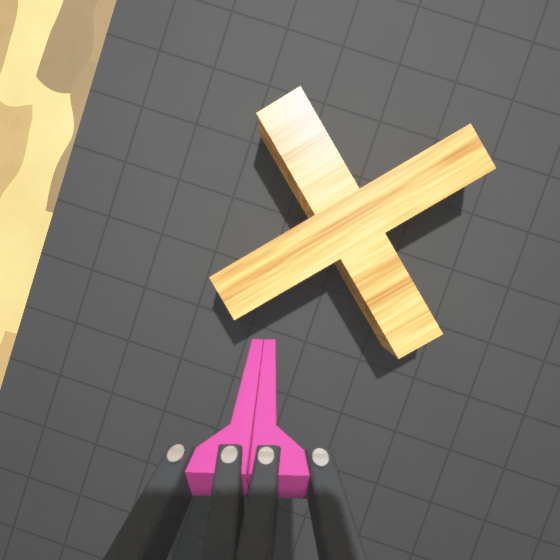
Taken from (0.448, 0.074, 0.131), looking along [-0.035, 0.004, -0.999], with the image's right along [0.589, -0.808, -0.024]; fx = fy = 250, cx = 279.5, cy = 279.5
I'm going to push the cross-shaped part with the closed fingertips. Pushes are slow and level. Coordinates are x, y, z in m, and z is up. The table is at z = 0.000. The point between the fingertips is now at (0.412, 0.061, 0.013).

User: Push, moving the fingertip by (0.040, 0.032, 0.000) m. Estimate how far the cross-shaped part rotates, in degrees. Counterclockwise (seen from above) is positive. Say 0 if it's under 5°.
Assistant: -24
